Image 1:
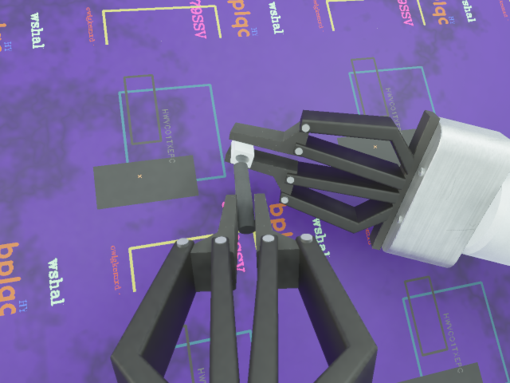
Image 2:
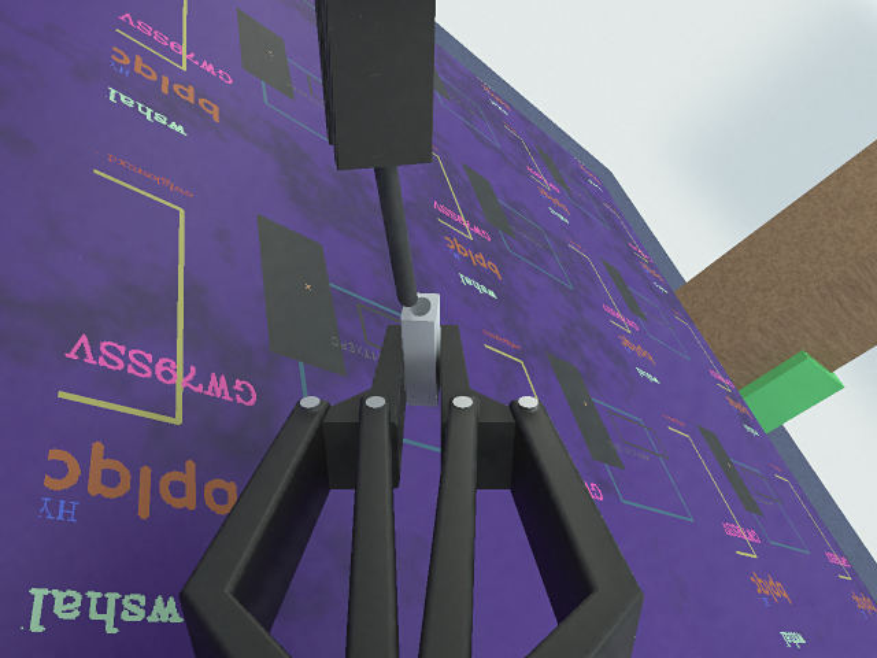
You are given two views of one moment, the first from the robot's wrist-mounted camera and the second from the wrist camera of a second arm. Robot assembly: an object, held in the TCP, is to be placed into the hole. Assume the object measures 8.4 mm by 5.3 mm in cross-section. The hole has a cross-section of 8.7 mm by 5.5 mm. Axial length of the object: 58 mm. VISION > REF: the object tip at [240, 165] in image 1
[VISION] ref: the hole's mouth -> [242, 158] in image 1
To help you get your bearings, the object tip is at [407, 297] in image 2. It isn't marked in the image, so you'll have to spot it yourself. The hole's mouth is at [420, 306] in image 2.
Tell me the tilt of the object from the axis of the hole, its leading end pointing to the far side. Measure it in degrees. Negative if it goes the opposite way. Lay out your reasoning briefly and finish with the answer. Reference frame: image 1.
Leading end at [240, 165]
50 mm back along its center line: [246, 218]
If it were straight, that would be at [240, 210]
The difference has a component of 8.2 px to the far side
At about 1.71 px/mm, that's 8.2 / 1.71 = 4.8 mm
Its rear end leans asin(4.8 / 50) = 6° that way, so its leading end points to the near side
=> -6

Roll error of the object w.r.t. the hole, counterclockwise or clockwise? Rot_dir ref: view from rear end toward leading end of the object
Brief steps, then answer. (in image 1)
Across its leading end, its midline runs from [233, 166] to [247, 165]
Matched to the hole, that would run from [233, 164] to [247, 167]
So it's rolled about 19° counterclockwise
=> Counterclockwise

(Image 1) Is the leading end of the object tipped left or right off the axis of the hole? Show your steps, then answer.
Leading end at [240, 165]
50 mm back along its center line: [246, 218]
If it were straight, that would be at [240, 210]
The difference has a component of 5.1 px right
At about 2.04 px/mm, that's 5.1 / 2.04 = 2.5 mm
Its rear end leans asin(2.5 / 50) = 3° that way, so its leading end points left
=> Left

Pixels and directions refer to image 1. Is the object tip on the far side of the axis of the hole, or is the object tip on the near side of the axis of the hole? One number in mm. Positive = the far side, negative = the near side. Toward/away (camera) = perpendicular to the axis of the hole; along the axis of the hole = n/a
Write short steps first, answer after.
Image 1: leading end at [240, 165], hole at [242, 158]
Image 2: leading end at [407, 297], hole at [420, 306]
Let g be the gap along the axis, d the offset away from image 1's camera, and s the offset to the right in image 1
s ≈ -1.2 mm
In image 1 it looks 4.0 mm out along the axis: 0.42 g + 0.91 d + 0.01 s = 4.0
In image 2 it looks 2.6 mm out along the axis: 0.81 g - 0.1 d - 0.58 s = 2.6
Solving: g = 2.7 mm, d = 3.1 mm
=> 3.1

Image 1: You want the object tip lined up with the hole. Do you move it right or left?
Right

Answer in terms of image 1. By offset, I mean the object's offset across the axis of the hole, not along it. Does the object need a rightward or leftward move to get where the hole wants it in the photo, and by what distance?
Rightward, 1.2 mm

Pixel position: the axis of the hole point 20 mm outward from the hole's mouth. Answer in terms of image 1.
[242, 174]

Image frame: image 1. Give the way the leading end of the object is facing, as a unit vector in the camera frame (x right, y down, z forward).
[-0.08, -0.58, 0.81]

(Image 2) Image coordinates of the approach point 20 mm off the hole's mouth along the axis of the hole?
[417, 241]

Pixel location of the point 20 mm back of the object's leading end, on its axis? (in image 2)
[396, 233]

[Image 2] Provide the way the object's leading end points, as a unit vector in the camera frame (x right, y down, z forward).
[0.10, 0.74, 0.67]

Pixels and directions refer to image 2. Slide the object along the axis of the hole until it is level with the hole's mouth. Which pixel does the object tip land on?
[407, 305]

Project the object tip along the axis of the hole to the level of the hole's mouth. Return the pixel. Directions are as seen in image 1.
[240, 163]

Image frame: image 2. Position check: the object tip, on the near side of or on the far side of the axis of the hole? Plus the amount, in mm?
0.7 mm to the far side

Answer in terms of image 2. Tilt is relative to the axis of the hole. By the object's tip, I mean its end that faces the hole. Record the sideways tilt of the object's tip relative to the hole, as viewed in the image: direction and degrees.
Right, 5°
